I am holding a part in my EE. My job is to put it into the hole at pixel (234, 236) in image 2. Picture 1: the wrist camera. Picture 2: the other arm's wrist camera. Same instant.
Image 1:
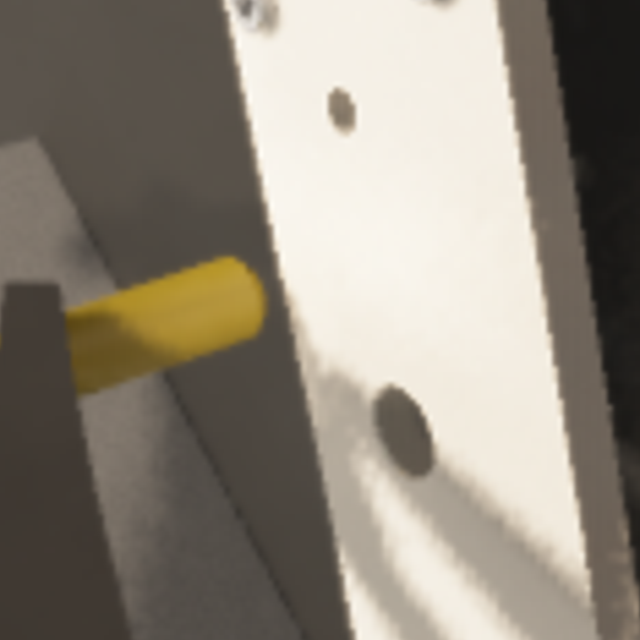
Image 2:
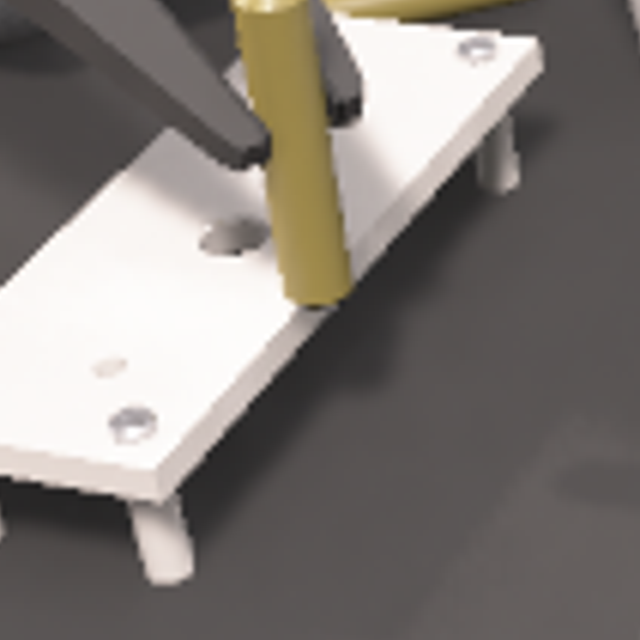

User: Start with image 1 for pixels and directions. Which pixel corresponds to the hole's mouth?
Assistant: [402, 433]
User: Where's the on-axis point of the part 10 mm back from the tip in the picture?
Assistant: [153, 327]
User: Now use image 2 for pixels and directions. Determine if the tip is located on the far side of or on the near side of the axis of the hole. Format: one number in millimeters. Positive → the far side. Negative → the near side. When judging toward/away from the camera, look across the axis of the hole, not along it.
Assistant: -19.1
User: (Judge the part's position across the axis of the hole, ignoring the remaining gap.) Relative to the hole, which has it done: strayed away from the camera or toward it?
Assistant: toward
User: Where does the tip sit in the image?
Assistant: [319, 297]
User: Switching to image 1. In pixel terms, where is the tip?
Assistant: [251, 292]
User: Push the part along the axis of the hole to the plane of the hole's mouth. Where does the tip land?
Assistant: [268, 287]
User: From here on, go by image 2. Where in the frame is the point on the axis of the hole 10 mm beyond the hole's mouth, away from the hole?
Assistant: [216, 158]
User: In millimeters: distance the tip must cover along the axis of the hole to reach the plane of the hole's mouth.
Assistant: 1.7 mm
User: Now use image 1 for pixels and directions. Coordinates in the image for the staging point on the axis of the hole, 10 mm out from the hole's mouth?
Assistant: [299, 471]
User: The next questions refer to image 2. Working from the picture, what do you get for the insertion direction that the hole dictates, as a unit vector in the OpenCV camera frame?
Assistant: [0.05, 0.80, 0.60]
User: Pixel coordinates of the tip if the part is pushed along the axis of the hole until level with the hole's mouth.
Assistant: [322, 311]
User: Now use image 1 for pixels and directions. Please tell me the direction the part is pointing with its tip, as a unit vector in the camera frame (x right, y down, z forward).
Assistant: [0.89, -0.32, 0.32]
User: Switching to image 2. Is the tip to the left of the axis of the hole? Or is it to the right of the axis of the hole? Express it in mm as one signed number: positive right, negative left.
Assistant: 7.5
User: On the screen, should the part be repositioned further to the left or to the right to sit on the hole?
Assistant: It should be repositioned further to the left.
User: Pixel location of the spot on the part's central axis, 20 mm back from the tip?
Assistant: [292, 131]
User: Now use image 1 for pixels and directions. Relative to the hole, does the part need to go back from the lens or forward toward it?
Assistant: Forward toward the lens, 13.5 mm.
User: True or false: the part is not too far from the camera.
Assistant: False
